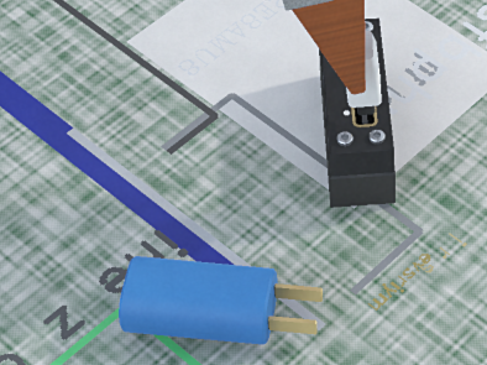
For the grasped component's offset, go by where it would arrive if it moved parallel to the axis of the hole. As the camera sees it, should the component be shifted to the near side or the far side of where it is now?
the far side

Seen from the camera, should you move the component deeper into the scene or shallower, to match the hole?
Deeper

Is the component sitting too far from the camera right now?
No

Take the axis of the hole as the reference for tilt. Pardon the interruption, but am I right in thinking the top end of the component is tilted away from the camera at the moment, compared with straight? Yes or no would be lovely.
No
